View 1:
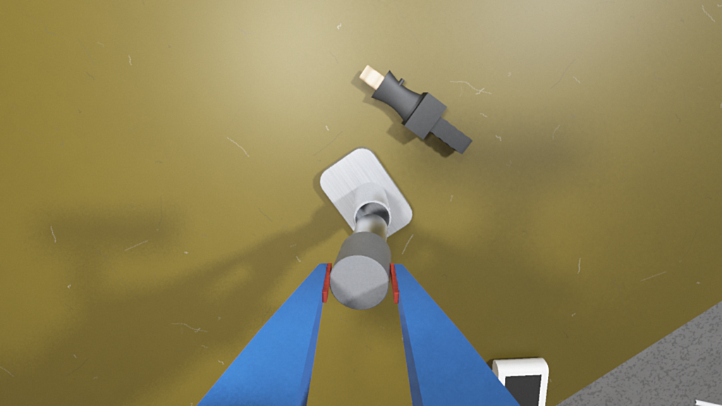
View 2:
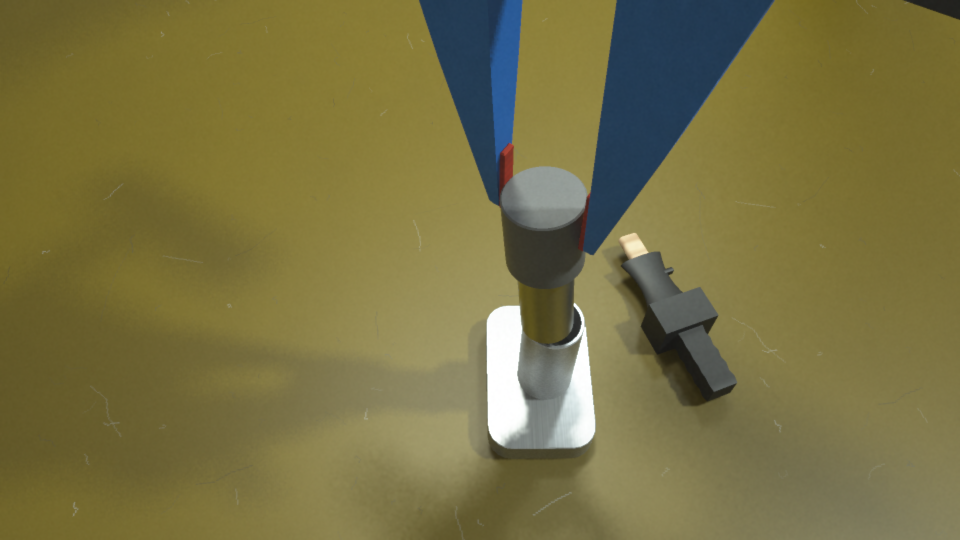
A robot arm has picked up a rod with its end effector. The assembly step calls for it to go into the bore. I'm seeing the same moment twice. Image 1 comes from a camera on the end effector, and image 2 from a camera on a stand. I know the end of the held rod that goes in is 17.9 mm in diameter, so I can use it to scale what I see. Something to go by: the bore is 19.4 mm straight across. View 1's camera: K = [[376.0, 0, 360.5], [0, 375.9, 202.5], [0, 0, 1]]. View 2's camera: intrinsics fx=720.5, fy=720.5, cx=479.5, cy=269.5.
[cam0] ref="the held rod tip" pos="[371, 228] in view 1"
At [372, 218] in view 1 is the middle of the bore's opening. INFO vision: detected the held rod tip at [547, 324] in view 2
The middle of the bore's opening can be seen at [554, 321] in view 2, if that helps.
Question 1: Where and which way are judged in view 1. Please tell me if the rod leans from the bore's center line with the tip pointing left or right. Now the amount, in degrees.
right, 7°

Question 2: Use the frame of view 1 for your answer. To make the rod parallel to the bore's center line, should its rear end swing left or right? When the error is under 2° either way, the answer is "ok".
right

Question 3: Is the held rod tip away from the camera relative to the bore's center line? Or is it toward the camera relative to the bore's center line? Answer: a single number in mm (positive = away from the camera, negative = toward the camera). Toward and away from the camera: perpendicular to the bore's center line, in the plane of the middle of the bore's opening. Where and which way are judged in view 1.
4.2
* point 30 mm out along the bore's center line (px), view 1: [374, 238]
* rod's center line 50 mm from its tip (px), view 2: [544, 230]
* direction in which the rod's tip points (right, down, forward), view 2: [0.09, 0.60, 0.79]
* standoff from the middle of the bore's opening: 3.6 mm
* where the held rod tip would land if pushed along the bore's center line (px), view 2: [546, 329]
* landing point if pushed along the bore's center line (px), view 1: [371, 225]

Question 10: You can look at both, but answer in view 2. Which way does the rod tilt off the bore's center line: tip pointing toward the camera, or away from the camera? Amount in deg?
toward, 3°

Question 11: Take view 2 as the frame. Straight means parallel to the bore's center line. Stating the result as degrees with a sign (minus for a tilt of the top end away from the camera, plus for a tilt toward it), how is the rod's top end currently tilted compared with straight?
-3°
